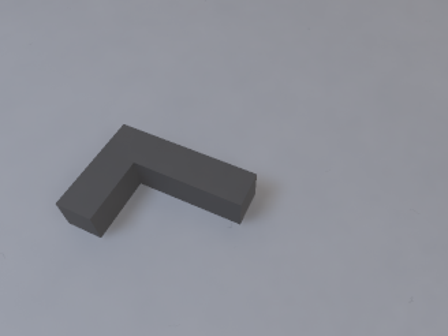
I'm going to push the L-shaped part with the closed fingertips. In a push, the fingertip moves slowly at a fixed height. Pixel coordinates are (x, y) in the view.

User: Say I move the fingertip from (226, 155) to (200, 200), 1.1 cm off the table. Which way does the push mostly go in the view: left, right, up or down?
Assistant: down

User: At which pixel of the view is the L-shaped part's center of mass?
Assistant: (156, 178)

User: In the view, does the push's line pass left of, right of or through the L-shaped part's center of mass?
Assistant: Right of it

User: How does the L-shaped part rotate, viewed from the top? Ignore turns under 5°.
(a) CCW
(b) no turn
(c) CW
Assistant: c
